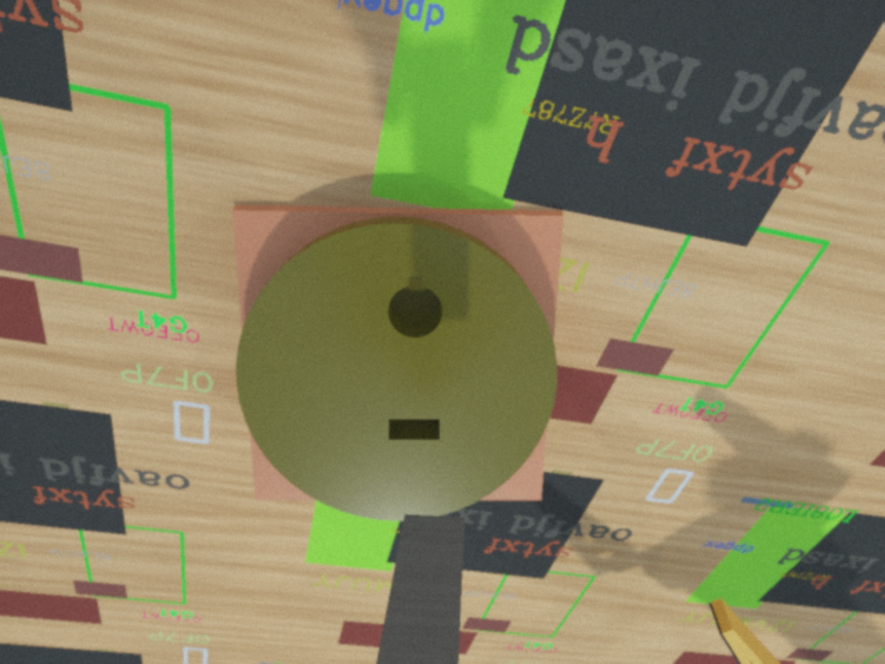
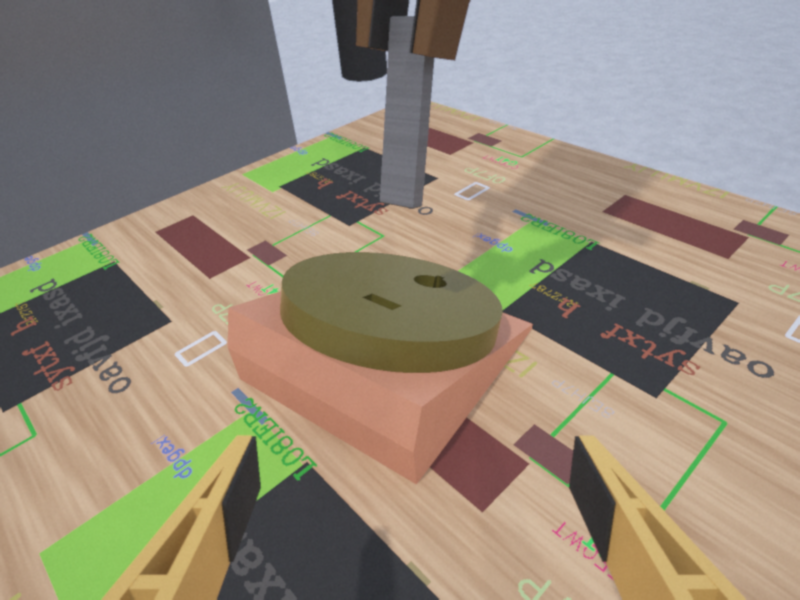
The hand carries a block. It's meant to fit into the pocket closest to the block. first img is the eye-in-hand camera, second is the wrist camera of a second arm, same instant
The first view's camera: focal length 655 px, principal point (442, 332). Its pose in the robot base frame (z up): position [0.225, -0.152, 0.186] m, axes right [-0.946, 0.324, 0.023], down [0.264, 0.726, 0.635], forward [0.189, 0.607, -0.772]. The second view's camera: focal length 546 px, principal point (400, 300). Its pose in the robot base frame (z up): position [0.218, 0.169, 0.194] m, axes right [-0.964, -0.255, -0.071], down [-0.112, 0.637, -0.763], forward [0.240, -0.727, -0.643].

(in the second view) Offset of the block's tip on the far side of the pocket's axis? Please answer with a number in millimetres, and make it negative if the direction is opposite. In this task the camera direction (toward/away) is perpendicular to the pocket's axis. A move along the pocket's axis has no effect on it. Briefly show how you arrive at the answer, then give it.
The second view: leading end at (400, 205), pocket at (381, 301)
The first view: leading end at (434, 525), pocket at (414, 429)
Let g be the gap along the axis, d the offset away from the second view's camera, and s the offset to the right in the second view
s ≈ 2.1 mm
In the second view it looks 38.5 mm out along the axis: 0.92 g + 0.4 d = 38.5
In the first view it looks 24.9 mm out along the axis: 0.45 g - 0.74 d - 0.5 s = 24.9
Solving: g = 45.2 mm, d = -7.6 mm
=> -7.6

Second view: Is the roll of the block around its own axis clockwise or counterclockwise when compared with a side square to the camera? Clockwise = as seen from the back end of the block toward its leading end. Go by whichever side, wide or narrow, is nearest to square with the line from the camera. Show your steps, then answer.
Across its leading end, its midline runs from (385, 202) to (416, 208)
Square to the camera, that would run from (382, 203) to (419, 206)
So it's rolled about 34° clockwise
=> Clockwise

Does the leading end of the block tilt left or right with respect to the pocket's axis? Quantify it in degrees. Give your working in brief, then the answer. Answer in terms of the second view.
Leading end at (400, 205)
50 mm back along its center line: (410, 66)
If it were straight, that would be at (420, 67)
The difference has a component of 10.3 px left
At about 2.79 px/mm, that's 10.3 / 2.79 = 3.7 mm
Its back end leans asin(3.7 / 50) = 4° that way, so its leading end points right
=> Right, 4 degrees

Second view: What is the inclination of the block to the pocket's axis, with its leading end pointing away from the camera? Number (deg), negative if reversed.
-3

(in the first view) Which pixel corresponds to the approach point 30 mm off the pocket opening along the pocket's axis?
(413, 478)

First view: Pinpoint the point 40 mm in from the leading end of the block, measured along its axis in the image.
(421, 640)

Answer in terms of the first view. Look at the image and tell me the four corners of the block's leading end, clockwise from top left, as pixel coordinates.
(407, 514), (462, 517), (461, 535), (406, 532)

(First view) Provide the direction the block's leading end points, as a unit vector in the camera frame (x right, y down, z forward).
[0.06, -0.31, 0.95]

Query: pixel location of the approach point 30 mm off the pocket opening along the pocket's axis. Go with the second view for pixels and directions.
(391, 235)

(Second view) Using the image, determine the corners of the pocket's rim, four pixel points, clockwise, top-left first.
(361, 297), (372, 293), (402, 305), (392, 310)

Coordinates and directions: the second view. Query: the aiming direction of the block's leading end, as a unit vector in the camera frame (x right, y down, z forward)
[-0.07, 0.94, 0.34]

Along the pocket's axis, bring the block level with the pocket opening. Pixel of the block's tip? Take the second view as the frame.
(385, 309)

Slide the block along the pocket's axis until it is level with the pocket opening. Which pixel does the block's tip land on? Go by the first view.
(431, 443)
